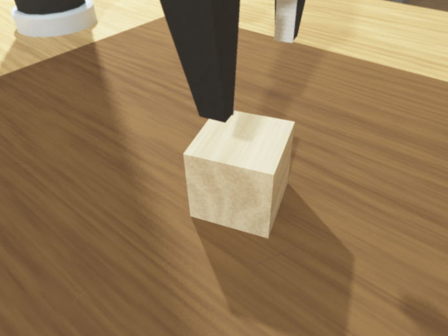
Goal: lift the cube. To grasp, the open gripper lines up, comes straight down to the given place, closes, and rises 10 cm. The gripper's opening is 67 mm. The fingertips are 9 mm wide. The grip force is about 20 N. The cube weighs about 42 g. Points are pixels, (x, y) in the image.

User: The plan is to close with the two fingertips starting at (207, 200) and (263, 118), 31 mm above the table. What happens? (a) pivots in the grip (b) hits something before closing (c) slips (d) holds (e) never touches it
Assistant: d
